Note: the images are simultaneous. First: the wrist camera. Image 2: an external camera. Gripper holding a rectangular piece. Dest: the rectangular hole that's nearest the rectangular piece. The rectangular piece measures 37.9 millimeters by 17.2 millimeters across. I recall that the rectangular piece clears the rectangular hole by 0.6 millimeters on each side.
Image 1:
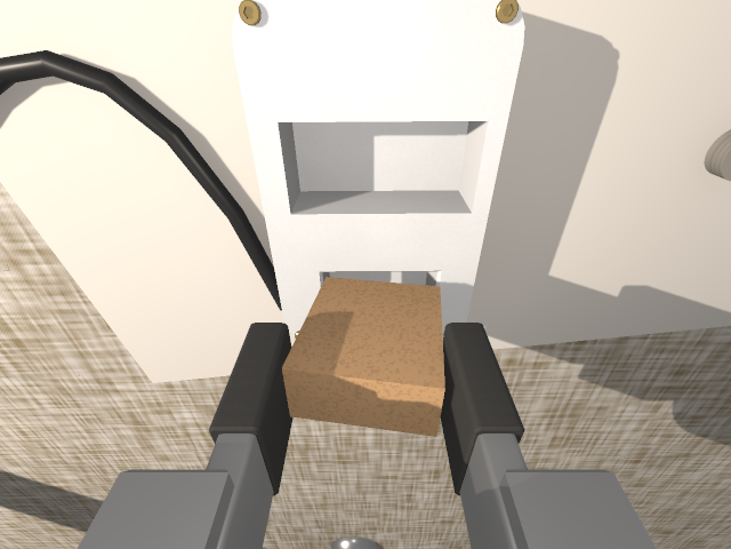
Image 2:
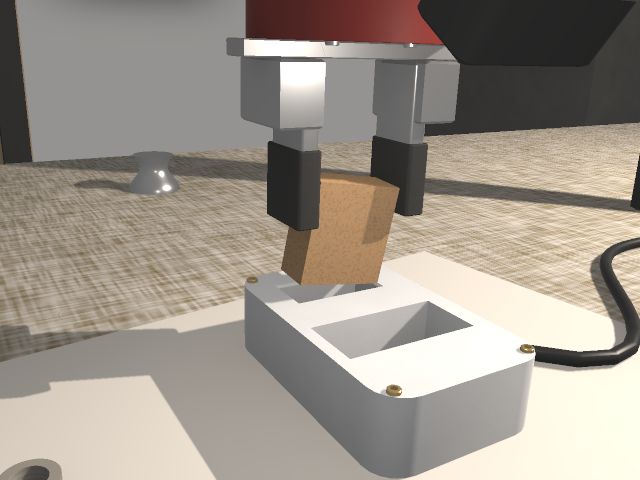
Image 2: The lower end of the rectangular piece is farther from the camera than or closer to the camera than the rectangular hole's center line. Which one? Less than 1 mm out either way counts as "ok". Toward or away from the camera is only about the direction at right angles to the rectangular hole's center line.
ok
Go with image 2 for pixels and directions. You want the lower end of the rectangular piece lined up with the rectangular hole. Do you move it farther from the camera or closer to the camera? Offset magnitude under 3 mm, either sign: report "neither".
neither
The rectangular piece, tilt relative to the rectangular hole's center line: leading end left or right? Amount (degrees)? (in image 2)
9° left
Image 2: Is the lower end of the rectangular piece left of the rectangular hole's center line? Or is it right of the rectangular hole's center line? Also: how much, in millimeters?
0 mm
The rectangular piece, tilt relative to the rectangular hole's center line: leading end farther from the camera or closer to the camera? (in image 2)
Closer
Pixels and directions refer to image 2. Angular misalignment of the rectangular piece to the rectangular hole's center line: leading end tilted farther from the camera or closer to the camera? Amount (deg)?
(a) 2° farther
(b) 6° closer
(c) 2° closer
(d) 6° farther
c
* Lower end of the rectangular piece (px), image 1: (381, 302)
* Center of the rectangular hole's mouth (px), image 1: (379, 295)
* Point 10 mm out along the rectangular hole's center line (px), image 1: (380, 313)
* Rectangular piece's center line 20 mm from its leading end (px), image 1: (373, 342)
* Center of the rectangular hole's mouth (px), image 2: (329, 286)
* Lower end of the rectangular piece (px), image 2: (329, 276)
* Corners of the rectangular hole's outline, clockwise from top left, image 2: (278, 286), (356, 271), (380, 285), (299, 302)
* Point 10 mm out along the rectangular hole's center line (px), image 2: (330, 263)
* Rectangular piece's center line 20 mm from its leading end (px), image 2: (339, 231)
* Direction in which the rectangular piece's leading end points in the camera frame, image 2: [-0.19, 0.94, 0.28]
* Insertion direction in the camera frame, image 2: [-0.03, 0.95, 0.31]
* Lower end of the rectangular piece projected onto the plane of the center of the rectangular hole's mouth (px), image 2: (329, 286)
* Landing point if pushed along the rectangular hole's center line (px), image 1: (380, 294)
